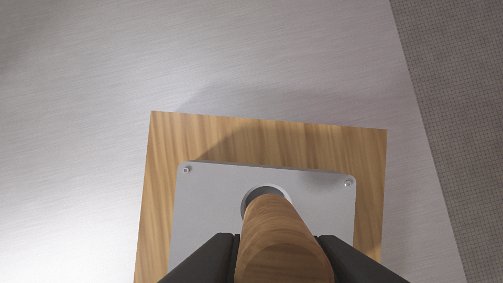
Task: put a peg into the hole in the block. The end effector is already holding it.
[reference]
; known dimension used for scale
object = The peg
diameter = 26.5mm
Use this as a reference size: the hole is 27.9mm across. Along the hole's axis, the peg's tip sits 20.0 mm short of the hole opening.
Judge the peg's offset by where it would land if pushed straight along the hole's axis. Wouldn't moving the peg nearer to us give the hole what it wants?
No
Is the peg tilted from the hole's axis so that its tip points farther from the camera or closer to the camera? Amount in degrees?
0°
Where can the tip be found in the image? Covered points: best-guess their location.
[270, 219]
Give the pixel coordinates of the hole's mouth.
[266, 209]
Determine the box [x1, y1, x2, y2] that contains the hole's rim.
[243, 186, 289, 233]
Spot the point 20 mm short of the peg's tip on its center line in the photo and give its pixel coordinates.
[274, 236]
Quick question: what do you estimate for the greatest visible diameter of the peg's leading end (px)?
45
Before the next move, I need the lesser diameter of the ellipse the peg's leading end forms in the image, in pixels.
44
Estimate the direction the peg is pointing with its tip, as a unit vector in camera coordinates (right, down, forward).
[0.00, 0.04, 1.00]
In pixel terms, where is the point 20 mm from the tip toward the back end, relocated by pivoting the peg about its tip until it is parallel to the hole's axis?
[274, 236]
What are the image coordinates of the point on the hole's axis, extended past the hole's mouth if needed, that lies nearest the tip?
[269, 221]
